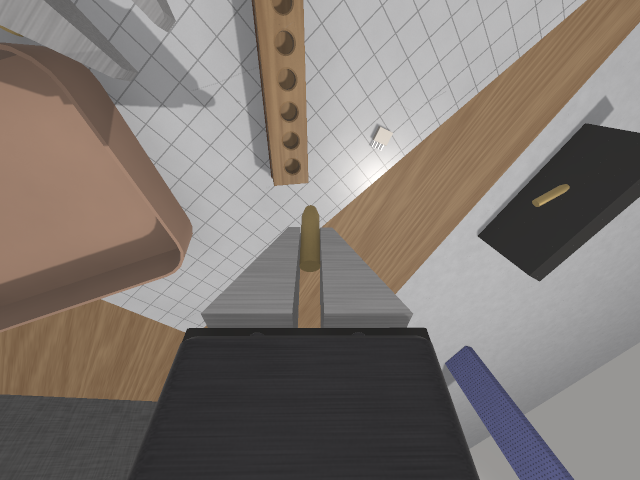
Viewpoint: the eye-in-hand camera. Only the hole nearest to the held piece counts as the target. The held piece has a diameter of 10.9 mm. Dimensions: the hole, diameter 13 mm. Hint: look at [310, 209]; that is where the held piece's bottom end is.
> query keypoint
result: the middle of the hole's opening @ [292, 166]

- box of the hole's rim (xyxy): [284, 159, 299, 174]
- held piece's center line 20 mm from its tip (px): [310, 234]
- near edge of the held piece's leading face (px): [308, 205]
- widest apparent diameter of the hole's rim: 15 px
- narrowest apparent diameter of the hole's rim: 15 px
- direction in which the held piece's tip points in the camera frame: [-0.01, -0.78, 0.63]
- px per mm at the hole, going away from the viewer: 1.1
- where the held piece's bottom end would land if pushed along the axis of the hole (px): [294, 168]
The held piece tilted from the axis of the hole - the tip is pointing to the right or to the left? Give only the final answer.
right
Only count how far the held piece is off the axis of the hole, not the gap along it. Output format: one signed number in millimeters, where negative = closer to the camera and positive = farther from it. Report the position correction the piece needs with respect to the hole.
-2
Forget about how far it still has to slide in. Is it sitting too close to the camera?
No
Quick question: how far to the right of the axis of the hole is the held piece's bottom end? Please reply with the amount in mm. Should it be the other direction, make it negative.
1
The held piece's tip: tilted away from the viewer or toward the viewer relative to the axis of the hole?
toward
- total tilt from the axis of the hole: 20°
